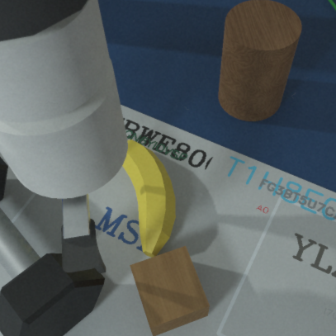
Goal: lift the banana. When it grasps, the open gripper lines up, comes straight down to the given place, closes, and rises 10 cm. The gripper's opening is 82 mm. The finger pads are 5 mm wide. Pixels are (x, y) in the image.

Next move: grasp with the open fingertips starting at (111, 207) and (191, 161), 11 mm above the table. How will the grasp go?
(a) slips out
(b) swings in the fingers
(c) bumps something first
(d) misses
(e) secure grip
e
